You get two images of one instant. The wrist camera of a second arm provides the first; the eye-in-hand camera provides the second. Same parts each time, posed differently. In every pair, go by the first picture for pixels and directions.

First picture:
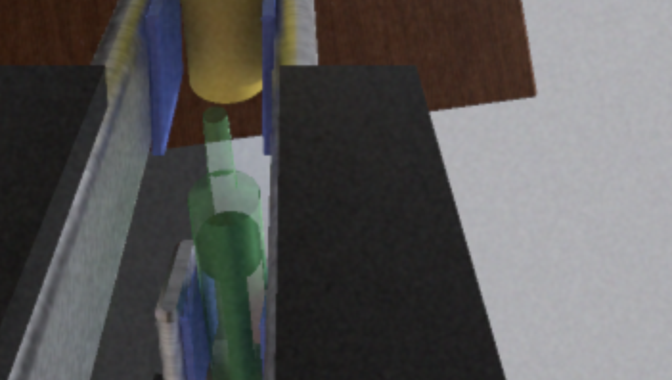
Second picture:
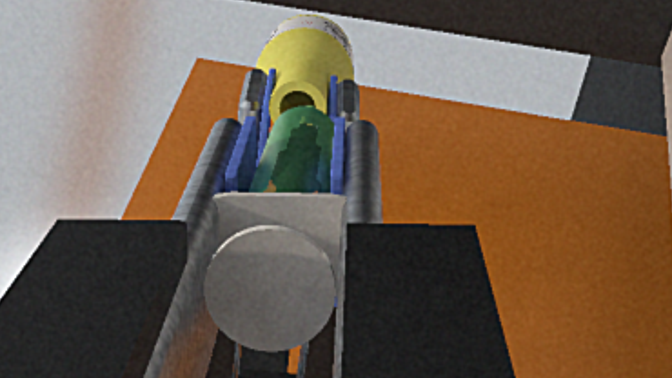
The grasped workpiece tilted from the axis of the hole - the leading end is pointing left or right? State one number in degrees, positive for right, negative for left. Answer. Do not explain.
-0.8
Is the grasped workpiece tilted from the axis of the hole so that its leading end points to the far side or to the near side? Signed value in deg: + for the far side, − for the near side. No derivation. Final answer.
0.6
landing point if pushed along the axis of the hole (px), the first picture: (210, 70)

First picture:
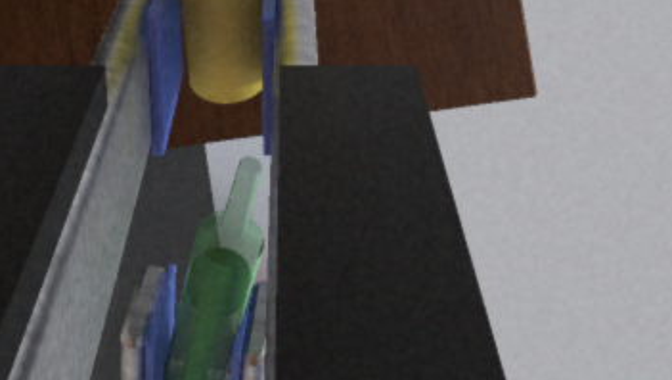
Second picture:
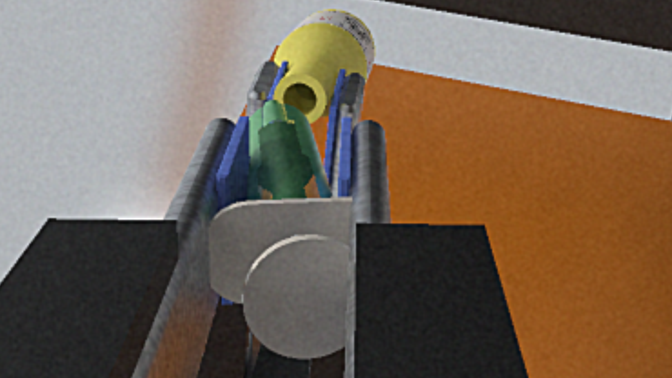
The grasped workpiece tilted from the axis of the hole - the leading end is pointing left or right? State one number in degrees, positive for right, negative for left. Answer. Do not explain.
13.6
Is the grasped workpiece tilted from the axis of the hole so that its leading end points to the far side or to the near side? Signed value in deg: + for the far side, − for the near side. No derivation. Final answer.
-1.8
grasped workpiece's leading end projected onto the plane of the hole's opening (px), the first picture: (243, 61)

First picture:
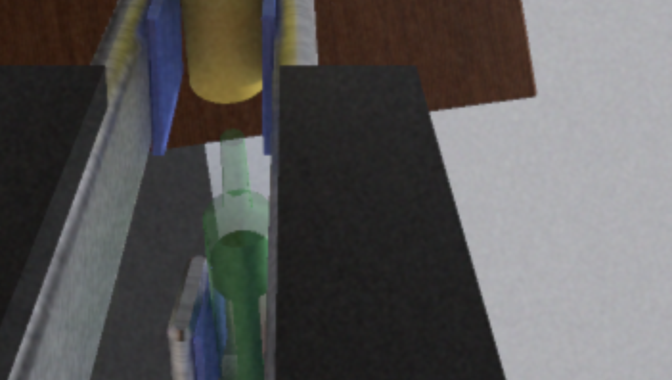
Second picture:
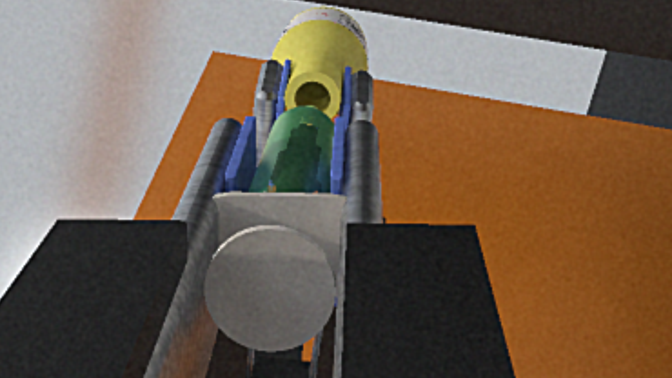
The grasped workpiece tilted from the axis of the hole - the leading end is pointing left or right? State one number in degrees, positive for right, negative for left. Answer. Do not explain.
0.0
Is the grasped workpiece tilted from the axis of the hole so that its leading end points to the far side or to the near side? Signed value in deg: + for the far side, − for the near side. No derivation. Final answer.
0.0
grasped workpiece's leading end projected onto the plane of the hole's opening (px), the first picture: (227, 77)

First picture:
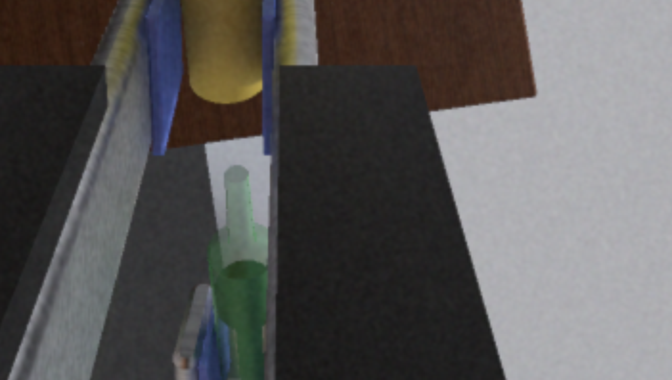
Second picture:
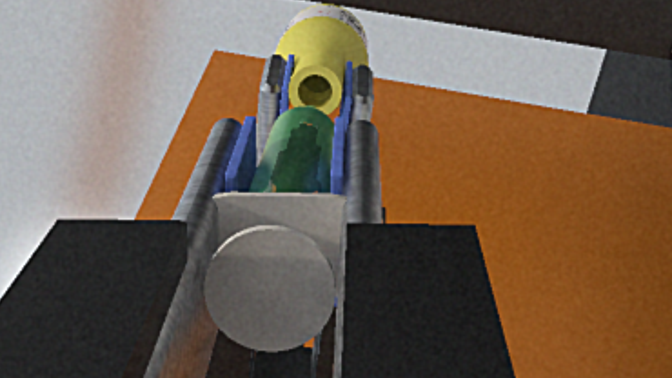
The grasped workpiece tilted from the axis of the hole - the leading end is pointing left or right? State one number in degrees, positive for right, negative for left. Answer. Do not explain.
0.0
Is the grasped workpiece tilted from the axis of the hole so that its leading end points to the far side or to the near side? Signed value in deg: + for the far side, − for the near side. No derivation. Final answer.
0.0
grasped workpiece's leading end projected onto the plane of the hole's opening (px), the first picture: (228, 76)
